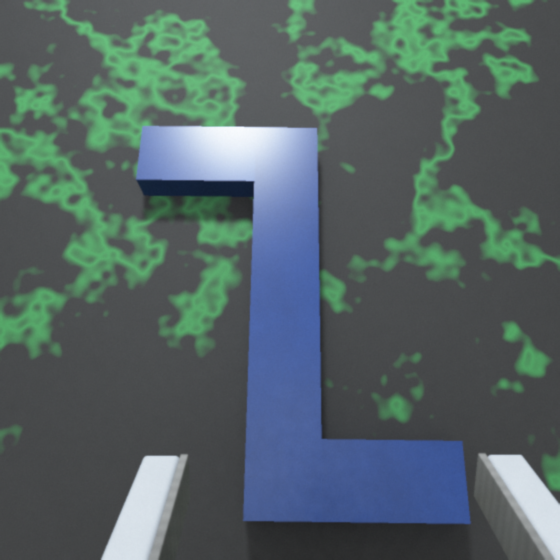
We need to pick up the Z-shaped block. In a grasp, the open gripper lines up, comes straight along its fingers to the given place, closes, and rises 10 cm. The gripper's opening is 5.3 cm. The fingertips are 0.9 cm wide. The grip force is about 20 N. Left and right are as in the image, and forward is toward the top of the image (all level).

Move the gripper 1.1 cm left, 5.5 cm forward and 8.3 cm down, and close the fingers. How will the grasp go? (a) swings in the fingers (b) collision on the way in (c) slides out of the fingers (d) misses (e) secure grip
d

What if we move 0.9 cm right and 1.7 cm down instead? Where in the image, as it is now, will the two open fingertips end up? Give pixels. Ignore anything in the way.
(244, 475) and (491, 474)

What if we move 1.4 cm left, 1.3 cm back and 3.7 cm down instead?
(151, 533) and (371, 532)

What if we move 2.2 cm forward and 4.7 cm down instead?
(220, 391) and (407, 390)

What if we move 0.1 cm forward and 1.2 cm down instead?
(198, 470) and (455, 469)
